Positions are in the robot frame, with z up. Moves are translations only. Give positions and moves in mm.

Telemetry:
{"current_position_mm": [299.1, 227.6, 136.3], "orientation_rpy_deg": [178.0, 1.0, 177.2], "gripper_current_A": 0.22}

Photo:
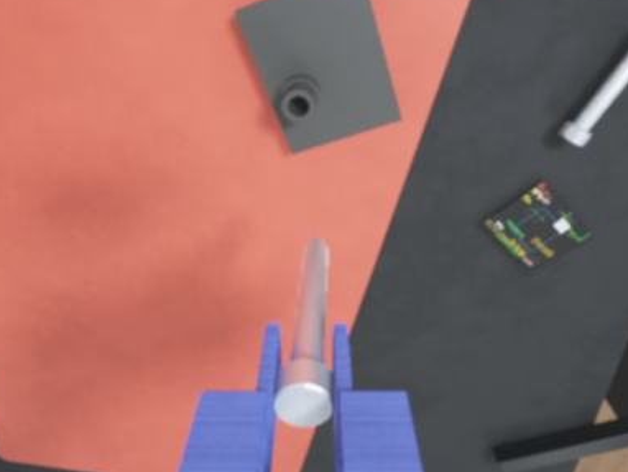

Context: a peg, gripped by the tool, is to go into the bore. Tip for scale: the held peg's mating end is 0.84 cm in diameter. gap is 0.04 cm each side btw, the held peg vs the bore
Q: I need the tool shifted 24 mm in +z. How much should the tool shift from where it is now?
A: [0.0, 0.0, 24.0]
